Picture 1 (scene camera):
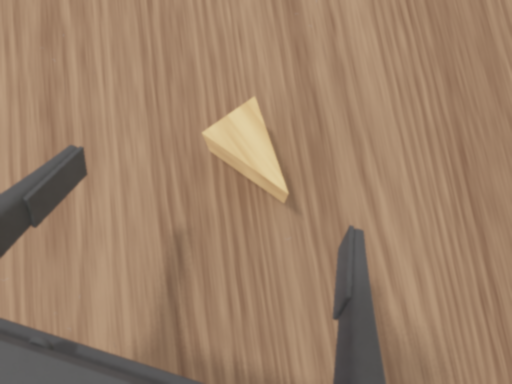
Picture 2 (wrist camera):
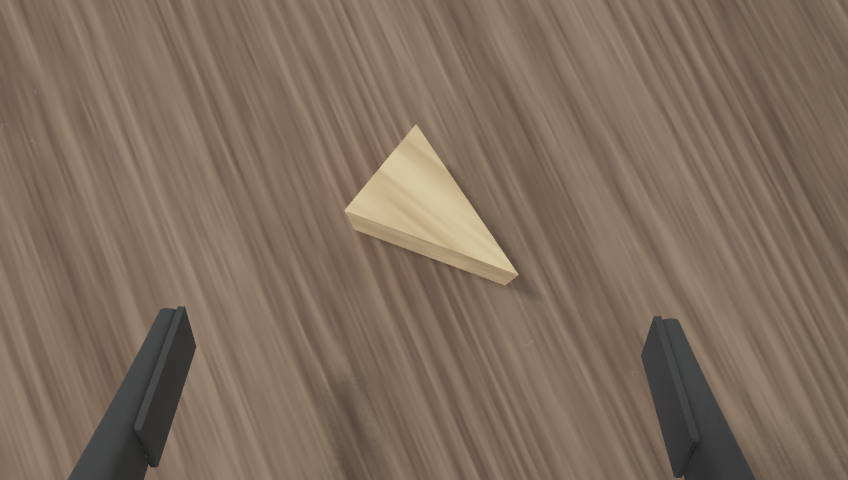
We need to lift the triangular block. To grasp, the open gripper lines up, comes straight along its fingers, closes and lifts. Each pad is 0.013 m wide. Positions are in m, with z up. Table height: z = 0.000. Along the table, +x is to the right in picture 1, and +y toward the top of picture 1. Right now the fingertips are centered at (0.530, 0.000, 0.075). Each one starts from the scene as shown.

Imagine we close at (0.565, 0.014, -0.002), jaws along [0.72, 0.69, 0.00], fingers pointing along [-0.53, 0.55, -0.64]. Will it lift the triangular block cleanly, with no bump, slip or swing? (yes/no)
no

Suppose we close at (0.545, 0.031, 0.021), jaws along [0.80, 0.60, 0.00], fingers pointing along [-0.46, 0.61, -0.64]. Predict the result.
It's held firmly, and lifts cleanly.

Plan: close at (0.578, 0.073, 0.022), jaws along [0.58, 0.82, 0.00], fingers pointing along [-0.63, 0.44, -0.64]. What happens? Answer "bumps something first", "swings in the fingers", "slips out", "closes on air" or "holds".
bumps something first

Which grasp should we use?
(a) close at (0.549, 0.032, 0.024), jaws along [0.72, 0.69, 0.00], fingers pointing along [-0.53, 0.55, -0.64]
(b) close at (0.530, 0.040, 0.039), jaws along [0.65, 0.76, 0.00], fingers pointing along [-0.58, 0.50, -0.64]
(a)

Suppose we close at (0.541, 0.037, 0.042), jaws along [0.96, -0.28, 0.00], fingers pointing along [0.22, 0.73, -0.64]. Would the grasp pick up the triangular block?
No.

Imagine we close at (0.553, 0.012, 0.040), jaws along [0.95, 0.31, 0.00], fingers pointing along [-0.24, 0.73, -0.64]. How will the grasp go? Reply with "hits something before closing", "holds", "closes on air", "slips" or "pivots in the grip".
closes on air

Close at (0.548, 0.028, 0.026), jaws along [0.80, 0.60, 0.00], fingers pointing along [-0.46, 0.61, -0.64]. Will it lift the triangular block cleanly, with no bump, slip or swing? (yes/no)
yes
